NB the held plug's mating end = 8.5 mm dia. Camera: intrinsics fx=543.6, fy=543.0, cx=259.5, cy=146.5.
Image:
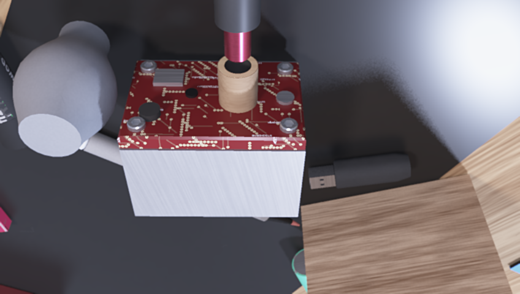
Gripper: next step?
It's lined up and straight, so guide it straight in.
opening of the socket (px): (237, 65)
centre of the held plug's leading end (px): (237, 56)
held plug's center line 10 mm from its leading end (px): (237, 30)
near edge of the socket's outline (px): (237, 73)
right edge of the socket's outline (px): (251, 65)
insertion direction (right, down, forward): [-0.02, 0.69, 0.72]
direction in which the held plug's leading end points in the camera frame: [-0.02, 0.69, 0.72]
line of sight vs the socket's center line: 52°
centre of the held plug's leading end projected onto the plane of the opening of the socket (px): (237, 65)
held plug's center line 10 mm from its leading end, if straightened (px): (237, 30)
